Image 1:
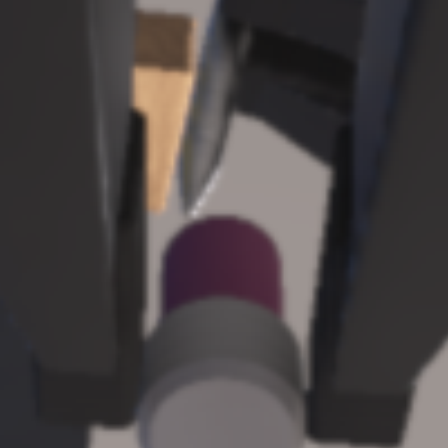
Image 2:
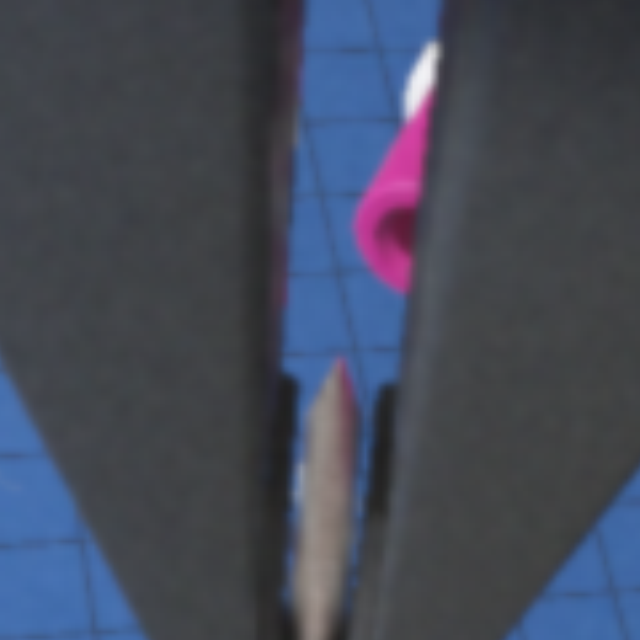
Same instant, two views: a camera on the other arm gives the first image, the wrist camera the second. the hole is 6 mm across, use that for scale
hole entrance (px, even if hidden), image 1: (221, 265)
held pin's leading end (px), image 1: (186, 216)
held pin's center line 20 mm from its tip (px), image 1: (217, 82)
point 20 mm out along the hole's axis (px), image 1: (220, 163)
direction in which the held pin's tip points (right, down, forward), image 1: [-0.16, 0.86, -0.49]
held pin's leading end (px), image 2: (340, 361)
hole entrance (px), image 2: (420, 246)
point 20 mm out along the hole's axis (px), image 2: (332, 412)
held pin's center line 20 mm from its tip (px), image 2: (324, 537)
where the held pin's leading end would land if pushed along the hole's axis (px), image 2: (391, 267)
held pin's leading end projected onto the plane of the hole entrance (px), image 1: (184, 278)
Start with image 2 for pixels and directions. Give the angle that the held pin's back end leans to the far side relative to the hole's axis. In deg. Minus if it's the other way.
-10
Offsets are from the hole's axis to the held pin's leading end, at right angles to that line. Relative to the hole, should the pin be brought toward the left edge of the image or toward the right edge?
It should be brought toward the right edge.
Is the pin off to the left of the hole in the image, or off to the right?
It's off to the left.
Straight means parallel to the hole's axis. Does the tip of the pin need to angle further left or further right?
Further right
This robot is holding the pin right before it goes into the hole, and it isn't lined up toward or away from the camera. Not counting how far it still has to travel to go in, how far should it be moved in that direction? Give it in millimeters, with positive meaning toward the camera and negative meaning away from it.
+4 mm
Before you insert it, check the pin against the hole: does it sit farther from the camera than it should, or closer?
Farther
